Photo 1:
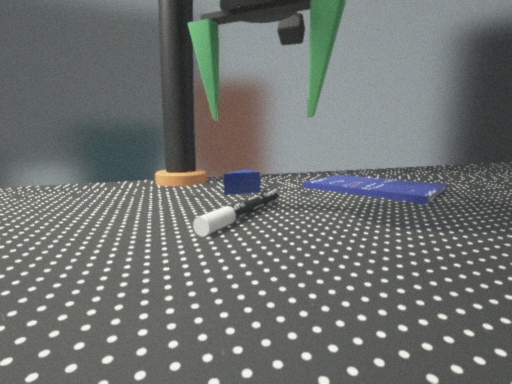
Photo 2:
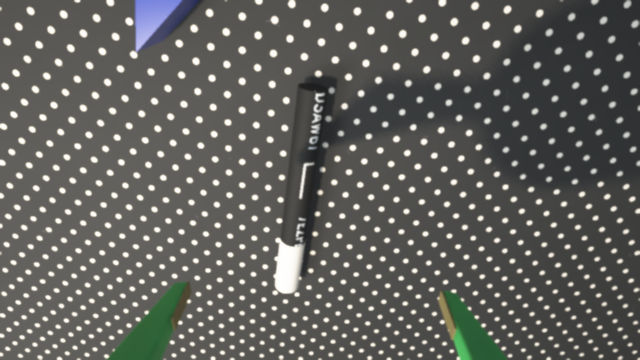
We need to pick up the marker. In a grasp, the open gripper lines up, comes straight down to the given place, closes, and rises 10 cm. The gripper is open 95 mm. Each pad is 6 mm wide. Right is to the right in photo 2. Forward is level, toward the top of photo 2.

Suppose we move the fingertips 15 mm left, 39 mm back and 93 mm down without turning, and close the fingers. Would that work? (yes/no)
yes

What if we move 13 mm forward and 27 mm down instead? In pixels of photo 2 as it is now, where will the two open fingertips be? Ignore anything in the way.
(205, 217) and (427, 224)

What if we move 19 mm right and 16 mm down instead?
(246, 259) and (474, 266)

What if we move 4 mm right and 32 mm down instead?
(222, 236) and (430, 243)

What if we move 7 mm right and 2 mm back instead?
(208, 290) and (456, 298)
